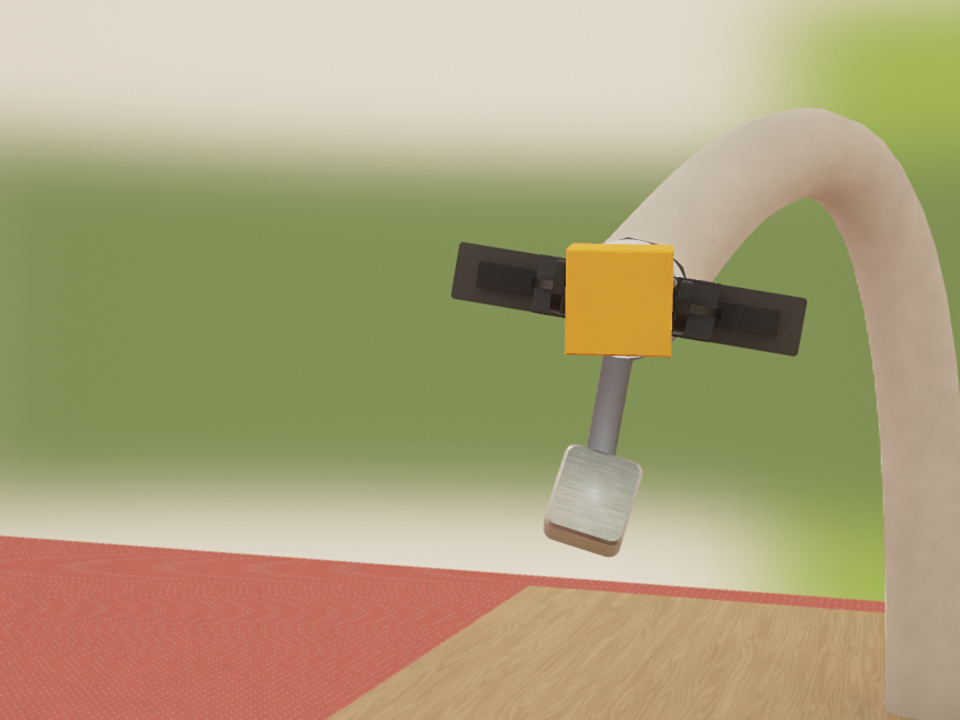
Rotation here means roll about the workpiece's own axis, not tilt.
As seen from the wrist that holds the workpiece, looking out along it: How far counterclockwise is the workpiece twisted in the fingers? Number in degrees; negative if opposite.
-8
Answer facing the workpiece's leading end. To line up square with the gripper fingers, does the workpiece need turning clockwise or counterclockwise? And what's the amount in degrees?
clockwise, 8°
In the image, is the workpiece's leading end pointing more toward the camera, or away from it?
toward
